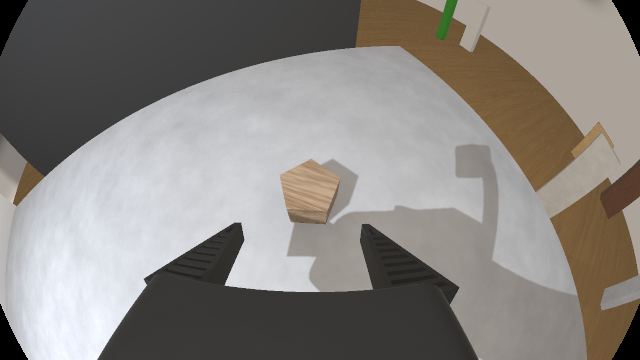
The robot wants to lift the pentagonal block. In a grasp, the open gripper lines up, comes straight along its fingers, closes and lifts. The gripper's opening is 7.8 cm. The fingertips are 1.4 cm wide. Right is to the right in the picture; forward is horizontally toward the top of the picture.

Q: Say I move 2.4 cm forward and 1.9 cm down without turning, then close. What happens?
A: The fingers miss it, and close on air.
